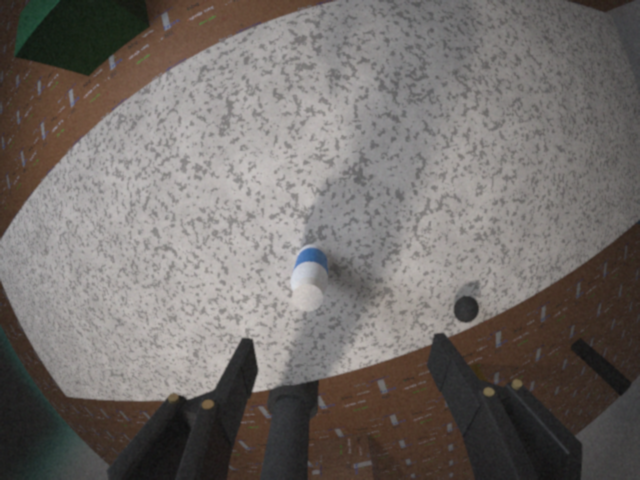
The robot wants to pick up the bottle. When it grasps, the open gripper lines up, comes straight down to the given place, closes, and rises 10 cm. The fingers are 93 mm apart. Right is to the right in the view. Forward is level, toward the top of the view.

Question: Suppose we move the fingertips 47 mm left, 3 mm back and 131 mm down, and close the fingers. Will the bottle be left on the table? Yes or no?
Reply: Yes

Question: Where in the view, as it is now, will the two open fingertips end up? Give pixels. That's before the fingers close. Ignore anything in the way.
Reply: (241, 270) and (335, 270)

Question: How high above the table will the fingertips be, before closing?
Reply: 87 mm

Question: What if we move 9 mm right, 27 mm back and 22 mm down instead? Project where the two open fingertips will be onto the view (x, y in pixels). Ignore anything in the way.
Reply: (281, 365) and (423, 359)

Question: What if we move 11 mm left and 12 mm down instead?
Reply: (242, 340) and (406, 338)

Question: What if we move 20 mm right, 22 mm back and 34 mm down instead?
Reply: (299, 349) and (433, 343)

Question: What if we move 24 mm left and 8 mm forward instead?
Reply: (211, 339) and (390, 341)

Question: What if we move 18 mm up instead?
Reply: (248, 378) and (441, 371)

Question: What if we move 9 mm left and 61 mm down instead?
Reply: (262, 301) and (390, 300)

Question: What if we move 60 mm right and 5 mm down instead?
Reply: (369, 350) and (509, 332)

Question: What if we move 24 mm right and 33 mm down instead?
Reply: (305, 323) and (446, 316)
